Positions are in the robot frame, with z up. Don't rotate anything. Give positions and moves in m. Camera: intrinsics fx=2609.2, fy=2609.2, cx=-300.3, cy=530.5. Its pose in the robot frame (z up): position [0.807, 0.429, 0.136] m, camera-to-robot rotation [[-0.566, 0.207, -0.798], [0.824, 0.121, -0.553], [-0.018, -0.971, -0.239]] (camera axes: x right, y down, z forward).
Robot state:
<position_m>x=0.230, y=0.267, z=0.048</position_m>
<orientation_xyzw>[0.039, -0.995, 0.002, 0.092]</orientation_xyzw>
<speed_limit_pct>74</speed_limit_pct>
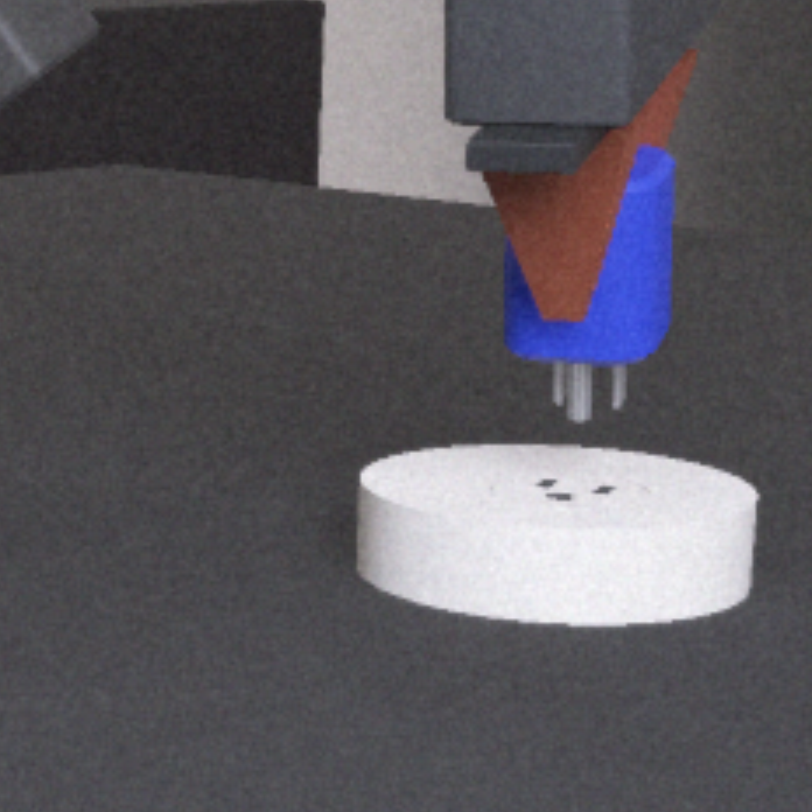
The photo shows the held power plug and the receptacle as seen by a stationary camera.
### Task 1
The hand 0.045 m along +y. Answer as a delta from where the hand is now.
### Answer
x=0.000, y=0.045, z=0.000
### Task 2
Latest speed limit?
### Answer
74%
